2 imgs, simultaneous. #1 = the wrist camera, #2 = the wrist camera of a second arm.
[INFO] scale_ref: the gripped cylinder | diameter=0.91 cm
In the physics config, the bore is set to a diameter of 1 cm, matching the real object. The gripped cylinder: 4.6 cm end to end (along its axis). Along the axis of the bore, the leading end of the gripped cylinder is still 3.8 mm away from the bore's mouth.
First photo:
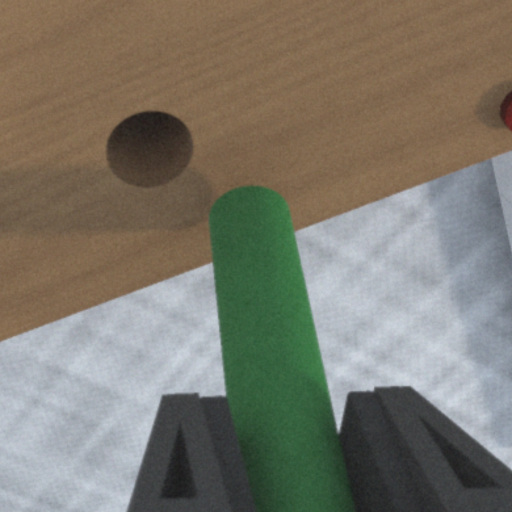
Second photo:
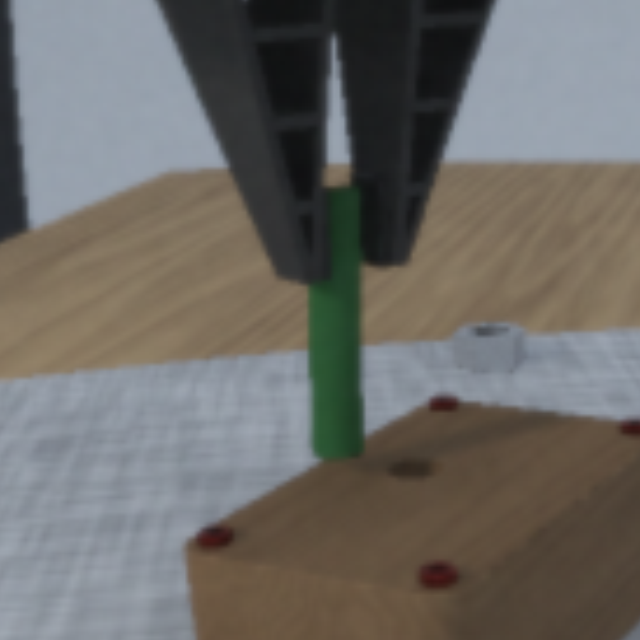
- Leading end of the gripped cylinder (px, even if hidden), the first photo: (248, 214)
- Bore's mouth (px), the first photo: (149, 150)
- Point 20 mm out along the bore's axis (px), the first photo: (172, 254)
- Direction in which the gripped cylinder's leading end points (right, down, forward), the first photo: [0.08, -0.61, 0.79]
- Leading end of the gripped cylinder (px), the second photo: (338, 455)
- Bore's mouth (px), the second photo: (414, 469)
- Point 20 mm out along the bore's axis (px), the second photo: (408, 357)
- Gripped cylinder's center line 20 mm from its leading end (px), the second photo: (335, 339)
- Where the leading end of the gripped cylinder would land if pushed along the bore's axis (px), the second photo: (340, 475)
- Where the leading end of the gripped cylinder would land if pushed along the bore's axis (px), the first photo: (242, 197)
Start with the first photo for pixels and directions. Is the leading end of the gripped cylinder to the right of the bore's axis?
Yes
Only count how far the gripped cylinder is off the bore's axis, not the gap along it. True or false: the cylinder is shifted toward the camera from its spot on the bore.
False
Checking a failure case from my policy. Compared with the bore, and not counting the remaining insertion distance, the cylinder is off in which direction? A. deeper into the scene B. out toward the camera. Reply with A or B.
A
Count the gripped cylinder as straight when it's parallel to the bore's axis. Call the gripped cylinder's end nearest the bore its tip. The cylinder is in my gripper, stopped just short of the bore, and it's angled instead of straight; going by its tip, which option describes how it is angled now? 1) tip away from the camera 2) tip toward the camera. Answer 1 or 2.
2
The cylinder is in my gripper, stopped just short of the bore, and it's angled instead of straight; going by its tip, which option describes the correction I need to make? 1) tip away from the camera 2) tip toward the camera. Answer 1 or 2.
1
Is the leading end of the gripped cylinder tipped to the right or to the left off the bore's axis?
Right
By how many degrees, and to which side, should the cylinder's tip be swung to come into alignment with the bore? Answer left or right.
7 degrees, left
